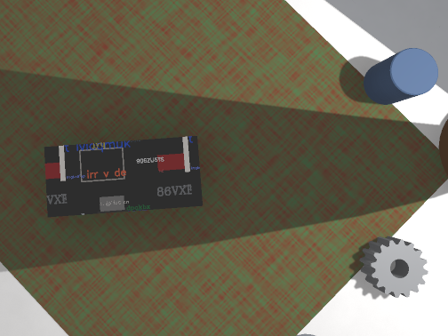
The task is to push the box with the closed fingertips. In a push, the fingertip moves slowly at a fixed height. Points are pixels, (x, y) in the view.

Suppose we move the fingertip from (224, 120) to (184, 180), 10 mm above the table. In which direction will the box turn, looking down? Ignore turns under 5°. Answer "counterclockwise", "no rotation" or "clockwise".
clockwise
